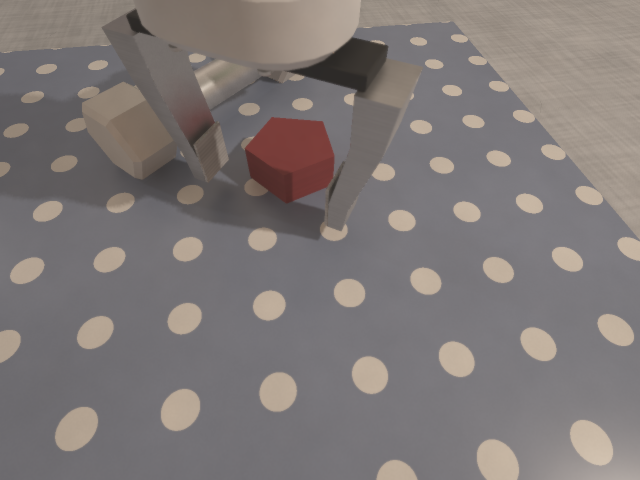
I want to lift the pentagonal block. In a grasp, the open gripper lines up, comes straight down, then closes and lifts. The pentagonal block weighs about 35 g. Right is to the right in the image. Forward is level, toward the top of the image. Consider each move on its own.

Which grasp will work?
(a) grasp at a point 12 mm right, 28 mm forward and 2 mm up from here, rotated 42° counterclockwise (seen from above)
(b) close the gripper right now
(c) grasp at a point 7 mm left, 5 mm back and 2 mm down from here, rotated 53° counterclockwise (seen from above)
(a)

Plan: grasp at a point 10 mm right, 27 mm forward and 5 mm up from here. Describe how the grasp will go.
It's held firmly, and lifts cleanly.

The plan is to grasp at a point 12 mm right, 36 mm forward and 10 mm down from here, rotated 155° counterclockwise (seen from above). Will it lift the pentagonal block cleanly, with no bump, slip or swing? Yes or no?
Yes

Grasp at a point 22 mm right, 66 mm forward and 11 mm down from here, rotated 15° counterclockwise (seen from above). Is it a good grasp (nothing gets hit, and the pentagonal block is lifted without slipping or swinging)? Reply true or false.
false
